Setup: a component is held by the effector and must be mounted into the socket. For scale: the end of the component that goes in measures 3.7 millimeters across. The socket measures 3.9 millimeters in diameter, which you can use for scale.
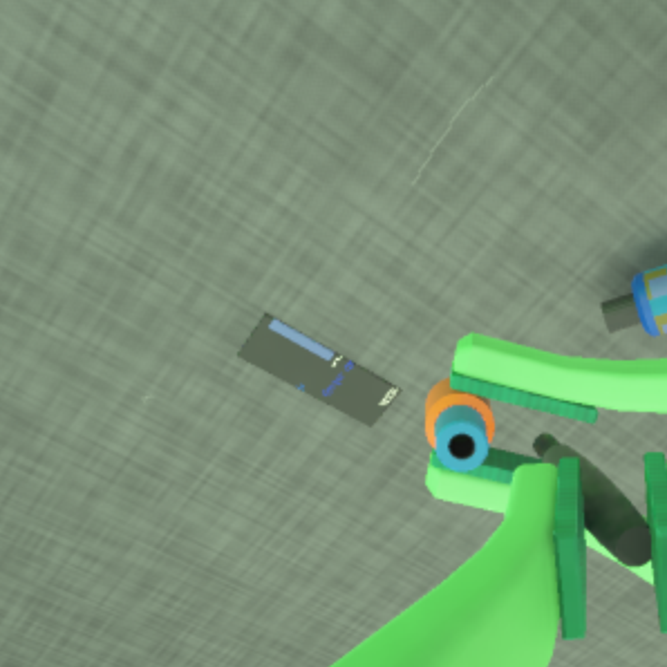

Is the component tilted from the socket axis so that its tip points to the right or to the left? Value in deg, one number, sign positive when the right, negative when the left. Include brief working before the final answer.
Tip at [544, 444]
30 mm back along its center line: [602, 508]
If it were straight, that would be at [569, 513]
The difference has a component of 33.7 px to the right
At about 7.97 px/mm, that's 33.7 / 7.97 = 4.2 mm
Its rear end leans asin(4.2 / 30) = 8° that way, so its tip points to the left
Final answer: -8
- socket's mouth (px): [462, 446]
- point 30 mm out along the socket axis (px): [468, 514]
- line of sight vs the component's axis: 21°
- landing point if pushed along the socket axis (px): [541, 435]
